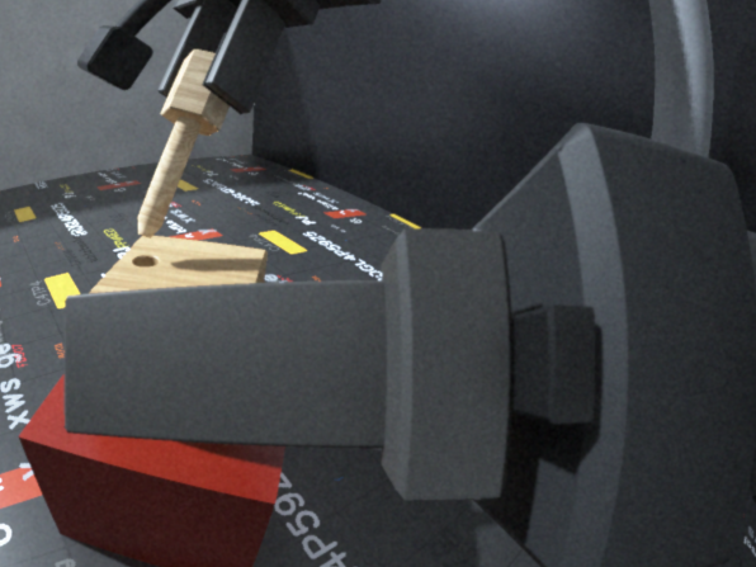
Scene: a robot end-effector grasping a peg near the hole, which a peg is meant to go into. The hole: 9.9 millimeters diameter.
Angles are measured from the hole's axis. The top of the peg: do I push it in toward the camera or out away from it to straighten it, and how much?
In toward the camera, 26.1 degrees

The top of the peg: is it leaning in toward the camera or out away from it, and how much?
Out away from the camera, 26.1 degrees

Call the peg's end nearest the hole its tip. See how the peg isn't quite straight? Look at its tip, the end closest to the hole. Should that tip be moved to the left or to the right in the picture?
Right

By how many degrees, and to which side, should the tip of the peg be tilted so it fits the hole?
23.0° to the right
